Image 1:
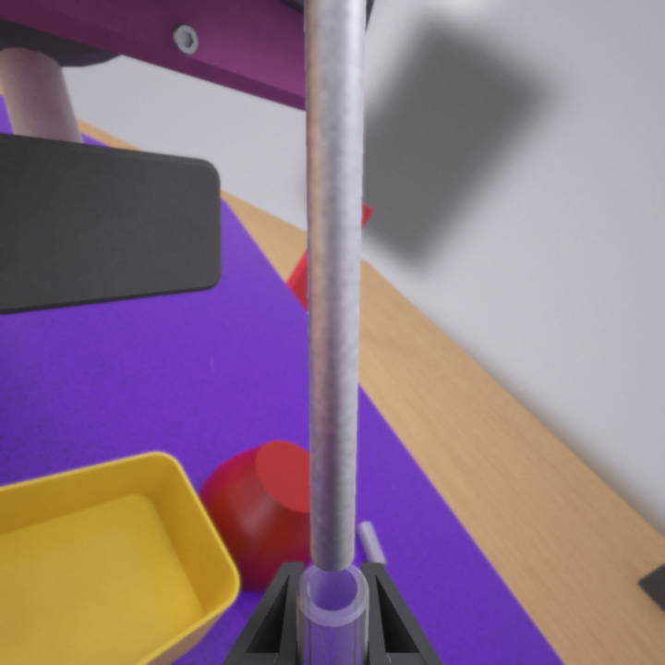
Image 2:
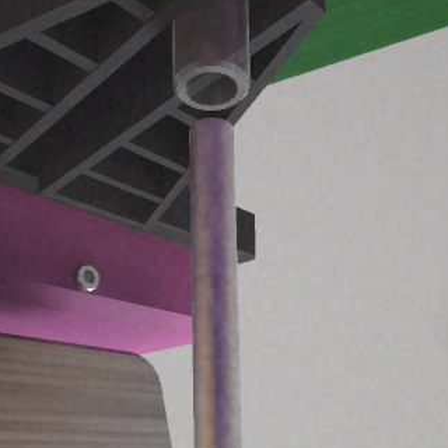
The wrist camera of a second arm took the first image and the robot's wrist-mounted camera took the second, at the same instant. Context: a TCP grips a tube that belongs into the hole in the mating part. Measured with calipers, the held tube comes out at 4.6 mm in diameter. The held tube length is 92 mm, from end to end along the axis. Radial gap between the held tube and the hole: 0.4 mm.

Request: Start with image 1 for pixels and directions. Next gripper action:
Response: It's lined up and straight, so guide it straight in.
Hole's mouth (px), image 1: [332, 587]
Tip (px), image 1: [332, 553]
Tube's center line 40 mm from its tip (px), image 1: [334, 143]
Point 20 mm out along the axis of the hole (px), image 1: [332, 421]
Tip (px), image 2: [211, 130]
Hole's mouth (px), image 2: [211, 89]
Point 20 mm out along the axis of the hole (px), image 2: [214, 274]
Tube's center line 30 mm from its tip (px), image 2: [217, 421]
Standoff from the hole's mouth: 5 mm
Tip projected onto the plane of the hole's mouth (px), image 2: [210, 90]
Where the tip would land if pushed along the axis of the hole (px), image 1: [332, 587]
